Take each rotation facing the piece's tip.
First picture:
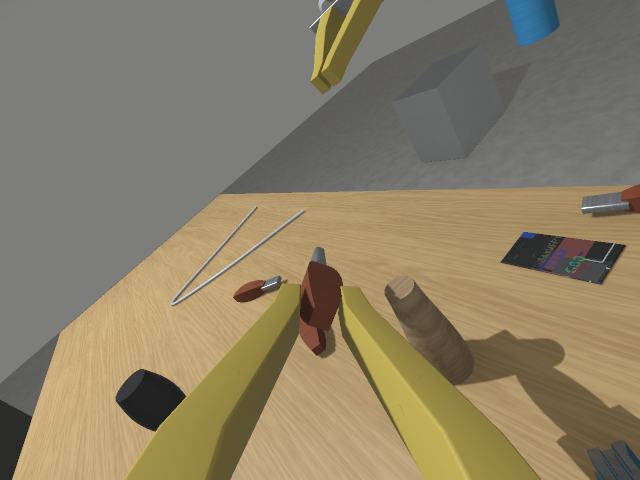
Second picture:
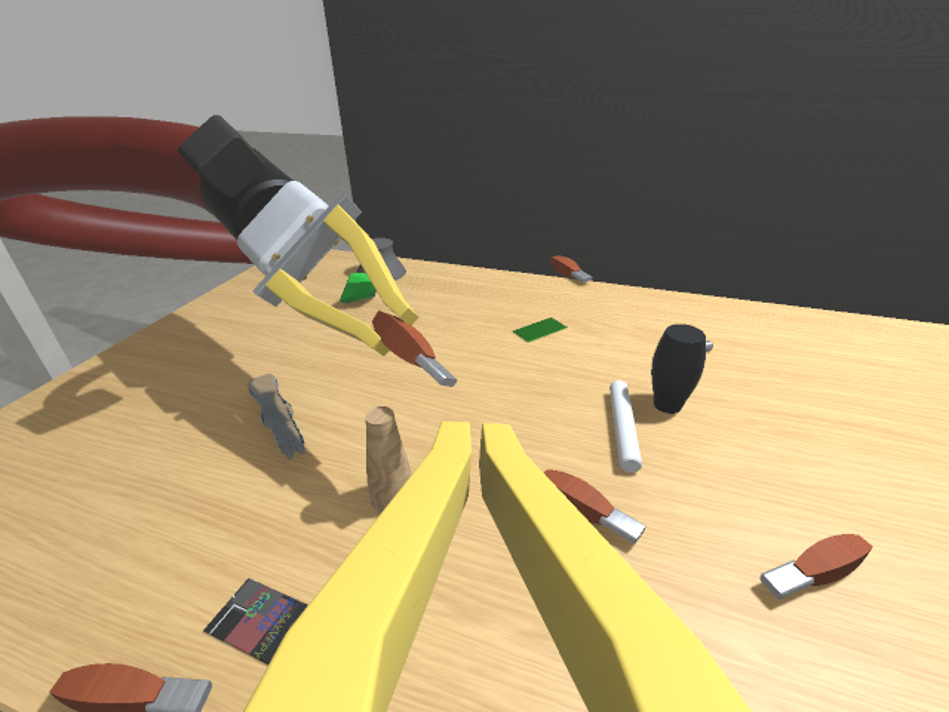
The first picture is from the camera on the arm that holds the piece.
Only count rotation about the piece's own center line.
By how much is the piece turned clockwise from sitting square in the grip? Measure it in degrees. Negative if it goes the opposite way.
-15

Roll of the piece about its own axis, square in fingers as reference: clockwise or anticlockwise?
Anticlockwise
